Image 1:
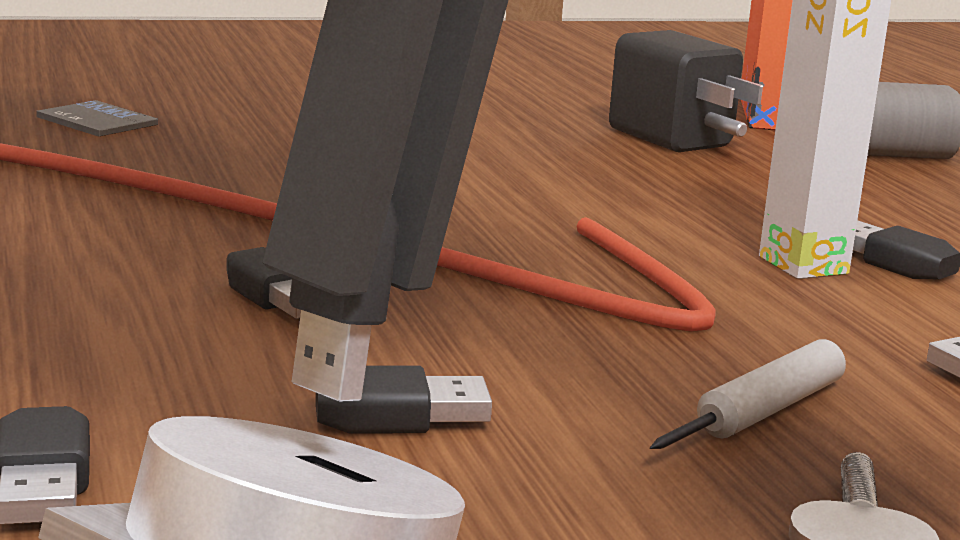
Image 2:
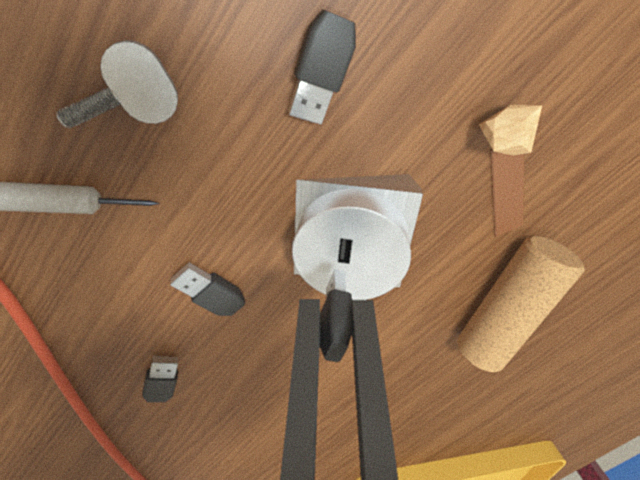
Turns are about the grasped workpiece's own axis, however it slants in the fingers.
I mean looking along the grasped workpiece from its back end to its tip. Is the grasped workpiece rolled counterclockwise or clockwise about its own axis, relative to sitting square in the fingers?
clockwise
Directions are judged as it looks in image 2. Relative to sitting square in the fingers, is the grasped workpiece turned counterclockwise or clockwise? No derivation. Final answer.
clockwise
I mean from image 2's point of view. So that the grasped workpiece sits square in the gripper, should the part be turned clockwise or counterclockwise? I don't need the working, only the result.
counterclockwise
